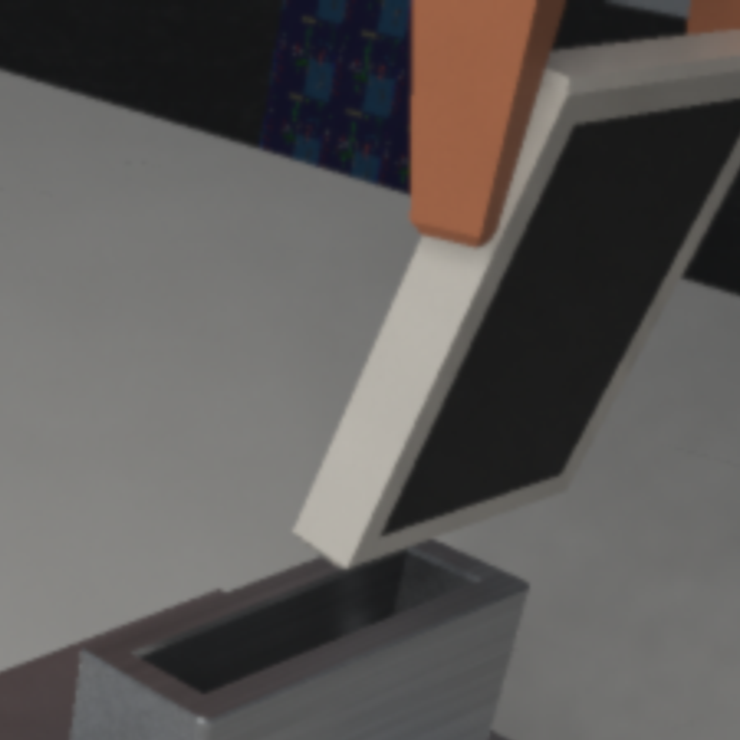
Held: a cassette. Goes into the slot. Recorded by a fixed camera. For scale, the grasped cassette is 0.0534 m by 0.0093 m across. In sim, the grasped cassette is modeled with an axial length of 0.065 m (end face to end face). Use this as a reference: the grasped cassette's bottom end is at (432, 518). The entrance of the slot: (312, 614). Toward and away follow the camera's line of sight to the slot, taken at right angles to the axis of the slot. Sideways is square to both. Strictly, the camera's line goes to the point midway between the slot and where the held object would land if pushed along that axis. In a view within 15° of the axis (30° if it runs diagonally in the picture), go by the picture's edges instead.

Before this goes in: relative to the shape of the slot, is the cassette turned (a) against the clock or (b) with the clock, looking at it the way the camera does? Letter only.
a

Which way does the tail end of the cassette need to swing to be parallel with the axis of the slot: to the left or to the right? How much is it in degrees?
11° left

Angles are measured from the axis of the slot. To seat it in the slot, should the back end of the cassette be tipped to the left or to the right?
left

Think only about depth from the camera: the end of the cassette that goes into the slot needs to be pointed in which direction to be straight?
Toward the camera

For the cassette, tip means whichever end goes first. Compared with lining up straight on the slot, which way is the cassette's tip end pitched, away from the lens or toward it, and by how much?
Away from the lens, 2°

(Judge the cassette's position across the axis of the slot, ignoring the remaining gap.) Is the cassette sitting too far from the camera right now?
Yes

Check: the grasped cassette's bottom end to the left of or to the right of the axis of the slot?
Right

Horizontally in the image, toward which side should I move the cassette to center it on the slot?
The left.
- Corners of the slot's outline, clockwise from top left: (137, 653), (408, 547), (476, 578), (203, 691)
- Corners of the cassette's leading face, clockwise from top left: (302, 542), (512, 472), (550, 495), (341, 569)
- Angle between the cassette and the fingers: 14°

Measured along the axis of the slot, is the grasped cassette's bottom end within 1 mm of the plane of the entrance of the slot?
No
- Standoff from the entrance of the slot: 11.1 mm
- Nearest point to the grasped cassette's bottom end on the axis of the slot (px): (327, 542)
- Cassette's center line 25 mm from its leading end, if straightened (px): (472, 346)
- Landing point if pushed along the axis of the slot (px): (415, 588)
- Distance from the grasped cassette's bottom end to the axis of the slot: 18.5 mm
